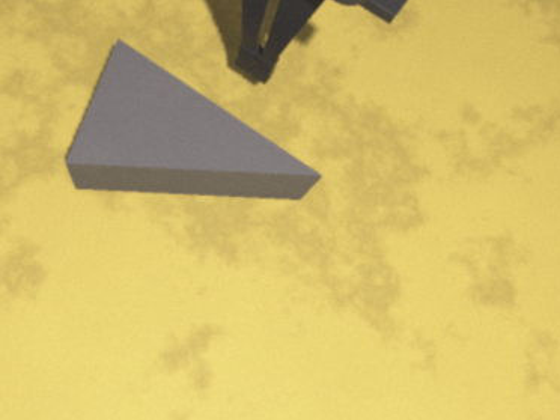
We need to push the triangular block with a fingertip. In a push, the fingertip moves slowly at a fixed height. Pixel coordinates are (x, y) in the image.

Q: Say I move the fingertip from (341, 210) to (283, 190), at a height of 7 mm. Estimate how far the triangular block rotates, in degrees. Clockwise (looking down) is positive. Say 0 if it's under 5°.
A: 0
